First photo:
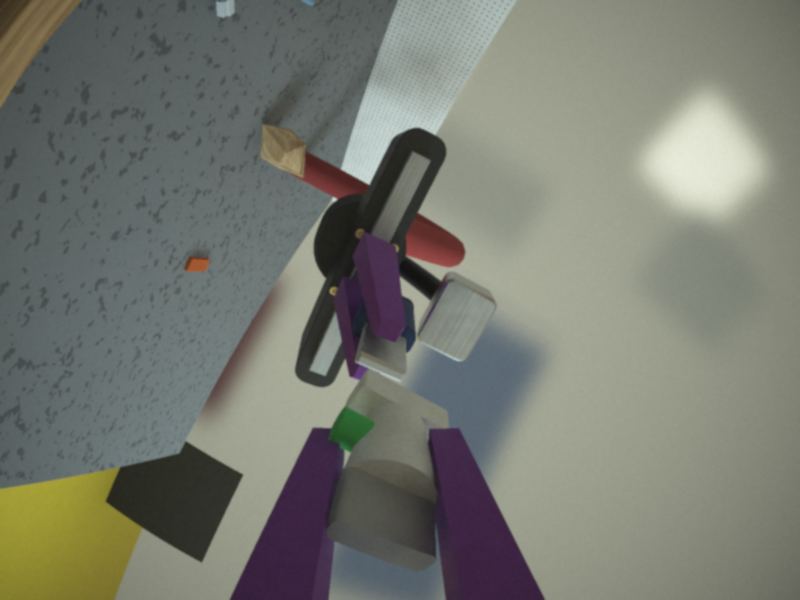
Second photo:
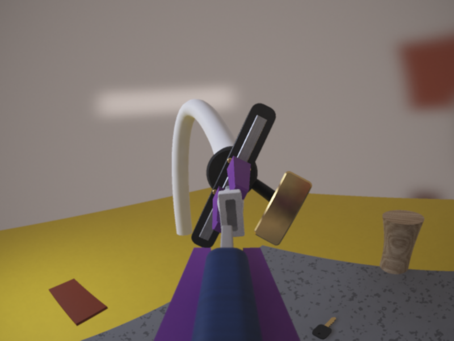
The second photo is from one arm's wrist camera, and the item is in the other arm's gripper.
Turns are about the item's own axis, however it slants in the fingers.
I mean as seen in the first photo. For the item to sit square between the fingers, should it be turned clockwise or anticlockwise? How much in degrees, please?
Anticlockwise, 30°
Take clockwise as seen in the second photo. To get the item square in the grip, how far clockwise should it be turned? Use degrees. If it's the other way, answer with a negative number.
30
